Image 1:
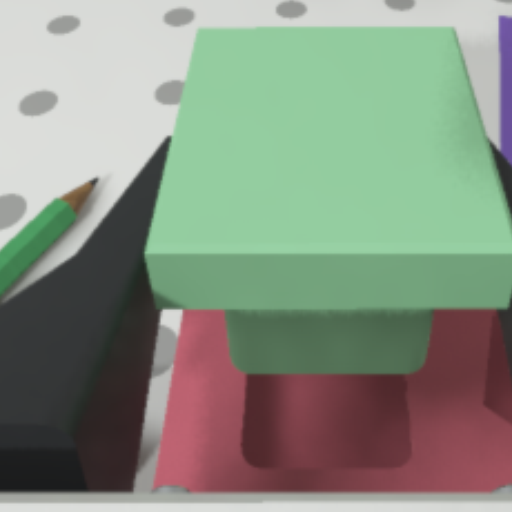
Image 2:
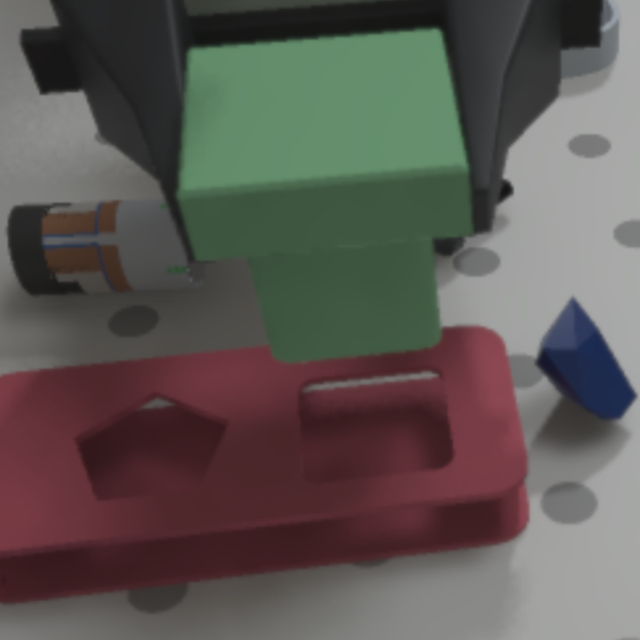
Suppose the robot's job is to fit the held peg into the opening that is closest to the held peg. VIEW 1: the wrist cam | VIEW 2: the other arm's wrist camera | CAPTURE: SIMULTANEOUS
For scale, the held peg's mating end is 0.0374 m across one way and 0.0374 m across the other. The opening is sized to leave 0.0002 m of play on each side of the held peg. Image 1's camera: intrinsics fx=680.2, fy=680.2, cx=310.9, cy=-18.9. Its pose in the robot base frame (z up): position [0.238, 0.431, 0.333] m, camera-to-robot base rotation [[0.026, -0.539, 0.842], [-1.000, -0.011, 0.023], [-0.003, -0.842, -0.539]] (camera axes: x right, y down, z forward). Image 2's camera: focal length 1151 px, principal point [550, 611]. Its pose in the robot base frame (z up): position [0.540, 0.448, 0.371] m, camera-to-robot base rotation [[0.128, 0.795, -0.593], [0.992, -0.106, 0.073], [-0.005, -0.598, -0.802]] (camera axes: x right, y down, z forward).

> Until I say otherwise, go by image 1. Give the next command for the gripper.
It's lined up and straight, so slide it straight in.
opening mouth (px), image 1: [325, 377]
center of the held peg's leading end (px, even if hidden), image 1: [326, 284]
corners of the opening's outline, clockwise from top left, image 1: [251, 303], [396, 302], [415, 468], [238, 468]
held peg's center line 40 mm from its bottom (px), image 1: [328, 148]
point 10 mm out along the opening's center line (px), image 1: [326, 354]
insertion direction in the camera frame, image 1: [0.00, 0.84, 0.54]
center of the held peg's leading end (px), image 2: [354, 304]
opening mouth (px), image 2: [374, 422]
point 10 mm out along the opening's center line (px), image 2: [368, 392]
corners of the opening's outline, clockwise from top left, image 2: [296, 379], [441, 364], [456, 467], [300, 485]
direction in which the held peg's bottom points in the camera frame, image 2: [0.01, 0.60, 0.80]
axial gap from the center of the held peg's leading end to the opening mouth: 36.5 mm
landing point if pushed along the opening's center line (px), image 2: [374, 422]
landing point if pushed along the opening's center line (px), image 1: [325, 377]
